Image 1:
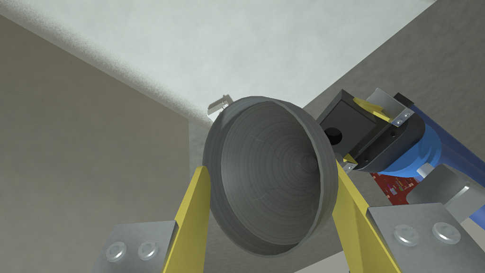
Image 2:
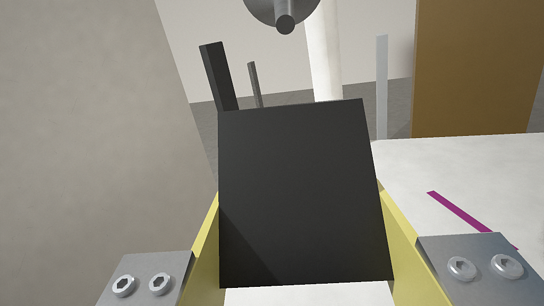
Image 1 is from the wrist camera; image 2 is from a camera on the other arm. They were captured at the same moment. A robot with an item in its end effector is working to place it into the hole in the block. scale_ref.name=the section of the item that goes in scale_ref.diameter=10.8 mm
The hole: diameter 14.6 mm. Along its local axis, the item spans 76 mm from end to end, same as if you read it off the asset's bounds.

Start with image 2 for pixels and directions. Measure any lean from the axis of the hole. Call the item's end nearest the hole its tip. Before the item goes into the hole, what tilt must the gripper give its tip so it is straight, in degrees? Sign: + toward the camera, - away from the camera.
-27°

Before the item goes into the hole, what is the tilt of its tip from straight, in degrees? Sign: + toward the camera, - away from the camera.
+27°

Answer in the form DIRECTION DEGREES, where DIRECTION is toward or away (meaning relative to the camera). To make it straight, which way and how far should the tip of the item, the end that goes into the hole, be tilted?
away 27

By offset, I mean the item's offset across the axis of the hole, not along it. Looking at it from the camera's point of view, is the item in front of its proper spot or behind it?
front

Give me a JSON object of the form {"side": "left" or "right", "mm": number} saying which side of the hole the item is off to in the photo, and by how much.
{"side": "right", "mm": 3}

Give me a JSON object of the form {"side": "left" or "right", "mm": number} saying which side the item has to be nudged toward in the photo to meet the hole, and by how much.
{"side": "left", "mm": 3}
